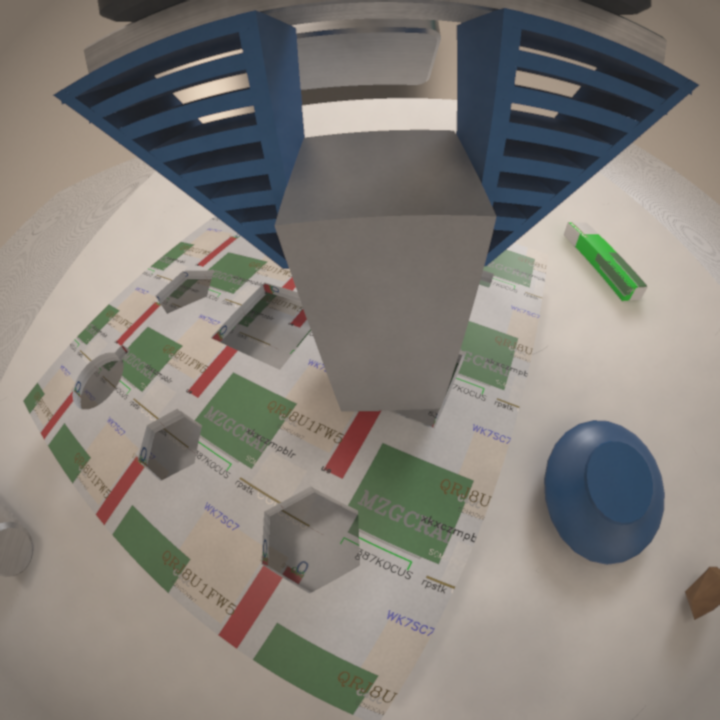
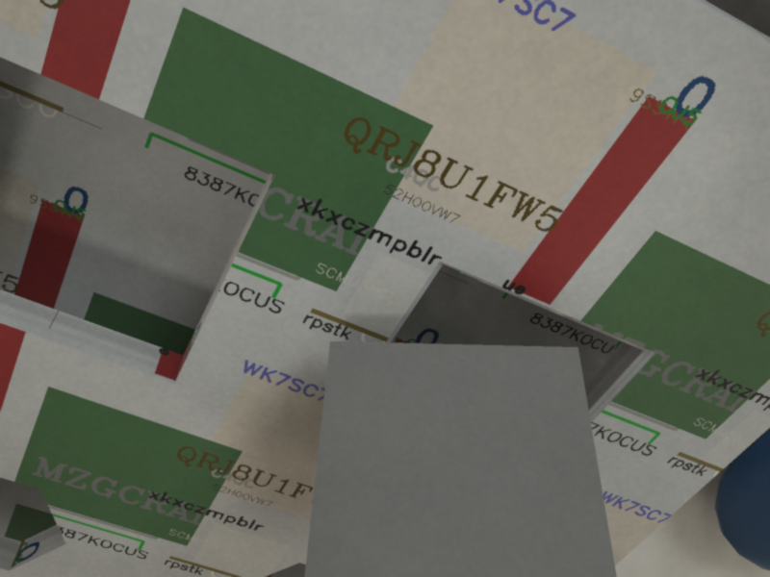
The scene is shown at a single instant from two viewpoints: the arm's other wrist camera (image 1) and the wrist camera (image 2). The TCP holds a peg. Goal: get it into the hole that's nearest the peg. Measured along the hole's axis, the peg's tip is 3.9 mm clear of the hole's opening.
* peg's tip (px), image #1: (389, 366)
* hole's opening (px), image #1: (405, 370)
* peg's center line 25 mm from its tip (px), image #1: (388, 318)
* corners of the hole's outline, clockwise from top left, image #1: (383, 325), (463, 353), (432, 425), (342, 388)
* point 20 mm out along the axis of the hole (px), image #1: (409, 328)
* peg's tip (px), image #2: (447, 417)
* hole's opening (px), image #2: (486, 391)
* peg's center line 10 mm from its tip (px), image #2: (448, 483)
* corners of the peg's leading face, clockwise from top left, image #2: (330, 341), (578, 347), (545, 481), (340, 475)
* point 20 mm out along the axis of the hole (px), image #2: (501, 511)
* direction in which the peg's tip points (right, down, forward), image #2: [0.04, -0.71, 0.70]
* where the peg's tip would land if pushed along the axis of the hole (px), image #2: (446, 397)
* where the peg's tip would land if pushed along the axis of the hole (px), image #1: (389, 373)

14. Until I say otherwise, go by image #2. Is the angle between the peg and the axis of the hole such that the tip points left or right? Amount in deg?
3° right

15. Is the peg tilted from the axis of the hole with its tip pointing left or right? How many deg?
3° right

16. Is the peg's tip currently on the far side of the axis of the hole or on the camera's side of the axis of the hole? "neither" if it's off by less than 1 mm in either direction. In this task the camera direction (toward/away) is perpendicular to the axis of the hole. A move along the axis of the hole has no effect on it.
neither

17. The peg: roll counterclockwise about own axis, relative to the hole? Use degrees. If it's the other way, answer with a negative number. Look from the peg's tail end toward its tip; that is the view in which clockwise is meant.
27

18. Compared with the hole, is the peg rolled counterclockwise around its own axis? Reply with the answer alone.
yes

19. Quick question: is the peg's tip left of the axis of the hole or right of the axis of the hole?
left

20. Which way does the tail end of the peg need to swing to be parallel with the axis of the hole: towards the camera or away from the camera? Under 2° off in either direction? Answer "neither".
towards

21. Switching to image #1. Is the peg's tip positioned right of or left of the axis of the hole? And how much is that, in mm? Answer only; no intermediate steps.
5.3 mm left

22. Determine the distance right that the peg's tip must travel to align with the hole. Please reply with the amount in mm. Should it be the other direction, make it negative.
5.3

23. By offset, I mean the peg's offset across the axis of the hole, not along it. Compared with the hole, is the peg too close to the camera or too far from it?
Too close

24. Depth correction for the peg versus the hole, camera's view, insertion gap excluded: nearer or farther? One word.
farther
